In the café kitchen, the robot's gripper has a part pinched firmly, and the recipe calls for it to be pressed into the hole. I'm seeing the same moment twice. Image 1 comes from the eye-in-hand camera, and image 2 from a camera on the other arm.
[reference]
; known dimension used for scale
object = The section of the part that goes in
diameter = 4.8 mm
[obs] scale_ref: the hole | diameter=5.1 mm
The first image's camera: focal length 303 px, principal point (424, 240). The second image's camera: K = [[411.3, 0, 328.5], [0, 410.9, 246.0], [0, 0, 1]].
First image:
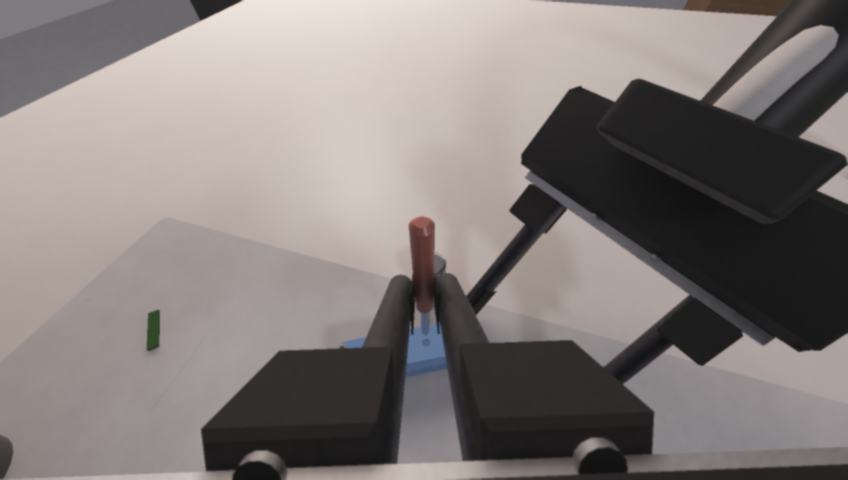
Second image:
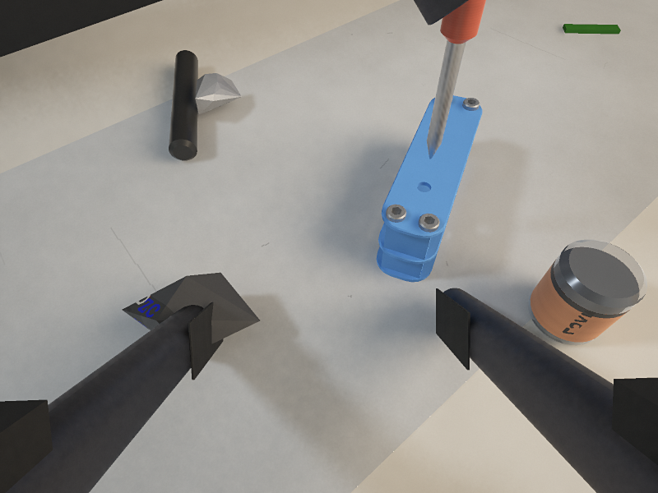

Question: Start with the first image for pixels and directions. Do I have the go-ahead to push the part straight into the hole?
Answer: Yes. It's lined up and straight, so guide it straight in.
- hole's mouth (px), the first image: (425, 342)
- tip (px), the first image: (425, 335)
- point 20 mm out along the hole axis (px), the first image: (425, 331)
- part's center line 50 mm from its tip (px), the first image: (424, 297)
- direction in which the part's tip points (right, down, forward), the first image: [0.02, 0.61, 0.79]
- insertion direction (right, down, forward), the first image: [0.02, 0.61, 0.79]
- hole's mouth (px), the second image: (424, 187)
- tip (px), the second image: (430, 158)
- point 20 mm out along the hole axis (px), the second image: (433, 142)
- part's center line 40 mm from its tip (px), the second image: (457, 37)
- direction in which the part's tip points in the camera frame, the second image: [0.03, 0.59, 0.81]
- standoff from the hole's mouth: 13.4 mm
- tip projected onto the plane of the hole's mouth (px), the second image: (424, 186)
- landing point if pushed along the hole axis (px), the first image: (425, 342)

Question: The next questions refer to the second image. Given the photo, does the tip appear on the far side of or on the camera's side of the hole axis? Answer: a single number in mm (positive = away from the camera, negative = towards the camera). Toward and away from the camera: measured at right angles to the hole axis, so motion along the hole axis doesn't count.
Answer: 0.1
